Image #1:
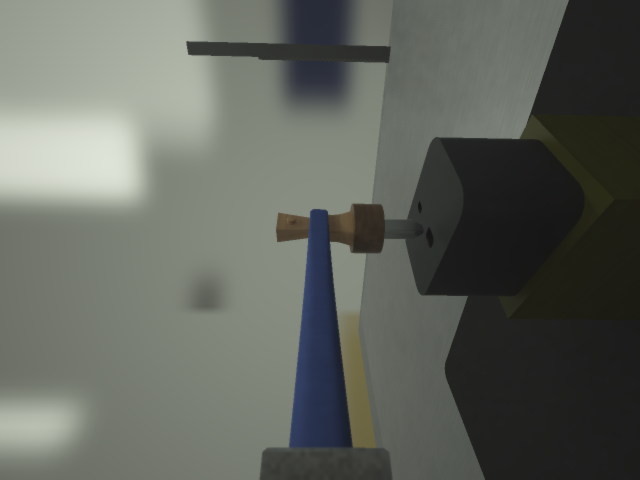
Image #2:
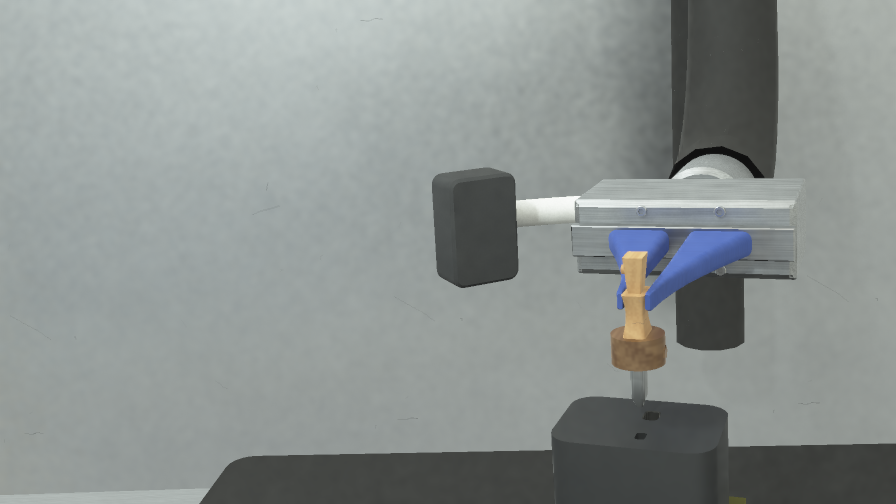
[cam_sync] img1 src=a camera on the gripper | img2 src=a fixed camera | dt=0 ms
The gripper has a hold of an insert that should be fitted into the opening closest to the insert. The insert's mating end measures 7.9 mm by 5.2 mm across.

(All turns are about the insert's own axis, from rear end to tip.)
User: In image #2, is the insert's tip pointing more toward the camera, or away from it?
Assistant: Away
